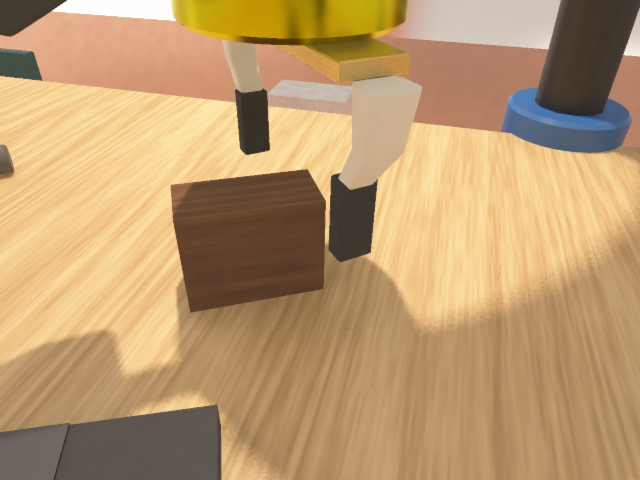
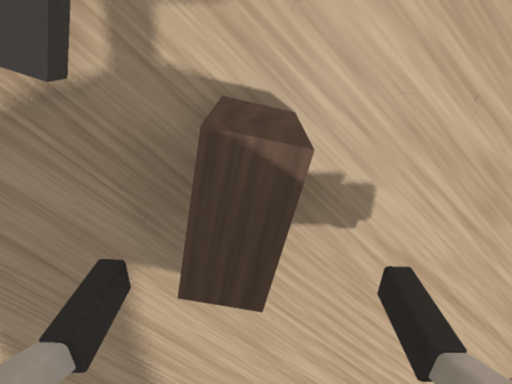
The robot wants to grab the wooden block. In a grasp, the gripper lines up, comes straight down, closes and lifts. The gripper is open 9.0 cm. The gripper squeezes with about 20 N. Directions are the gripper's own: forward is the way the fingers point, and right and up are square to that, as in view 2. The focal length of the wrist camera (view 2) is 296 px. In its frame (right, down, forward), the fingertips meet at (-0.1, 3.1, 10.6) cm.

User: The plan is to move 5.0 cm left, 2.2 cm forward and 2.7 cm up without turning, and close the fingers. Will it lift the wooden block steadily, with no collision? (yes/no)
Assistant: no

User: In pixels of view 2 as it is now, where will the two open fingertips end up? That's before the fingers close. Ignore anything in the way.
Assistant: (11, 177) and (244, 182)

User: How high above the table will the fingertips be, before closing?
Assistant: 1.6 cm

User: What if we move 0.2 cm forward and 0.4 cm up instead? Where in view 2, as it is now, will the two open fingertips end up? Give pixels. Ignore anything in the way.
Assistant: (129, 261) and (379, 268)
